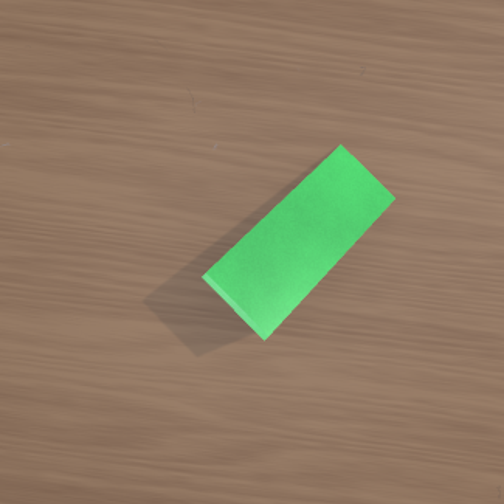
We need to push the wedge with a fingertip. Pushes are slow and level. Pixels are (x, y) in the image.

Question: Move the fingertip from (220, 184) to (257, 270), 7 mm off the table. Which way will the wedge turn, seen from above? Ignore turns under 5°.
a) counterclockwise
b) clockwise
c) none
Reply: a
